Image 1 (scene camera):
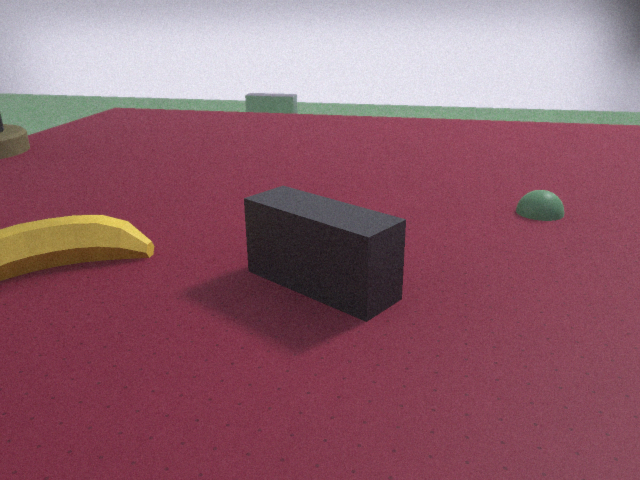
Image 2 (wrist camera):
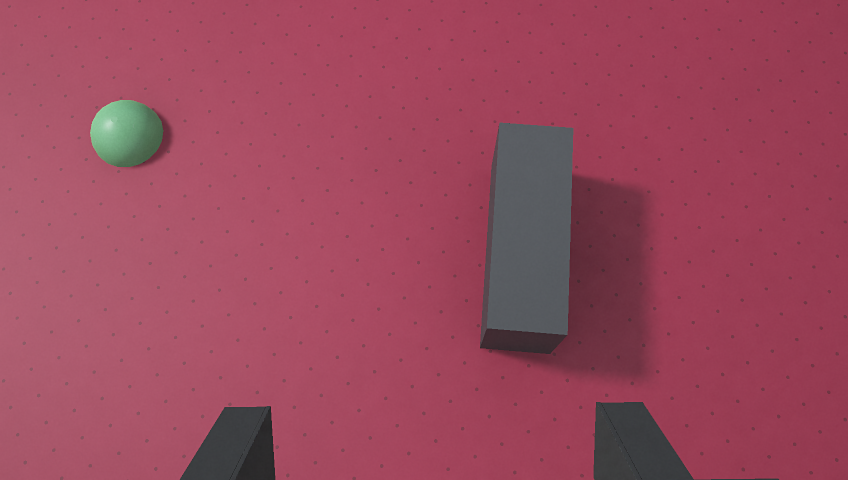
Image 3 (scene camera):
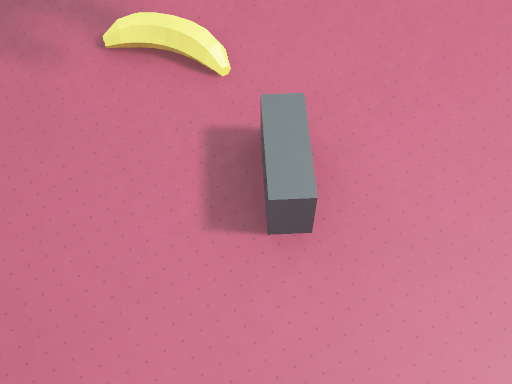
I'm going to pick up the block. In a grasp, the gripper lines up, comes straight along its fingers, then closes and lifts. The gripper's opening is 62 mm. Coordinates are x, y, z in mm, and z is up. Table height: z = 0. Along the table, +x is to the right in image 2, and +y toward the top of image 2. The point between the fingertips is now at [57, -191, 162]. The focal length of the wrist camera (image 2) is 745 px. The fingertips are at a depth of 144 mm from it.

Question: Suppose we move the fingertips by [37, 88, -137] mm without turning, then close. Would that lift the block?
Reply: Yes.

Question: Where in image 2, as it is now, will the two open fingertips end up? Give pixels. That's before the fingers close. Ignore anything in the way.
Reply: [448, 232] and [602, 230]
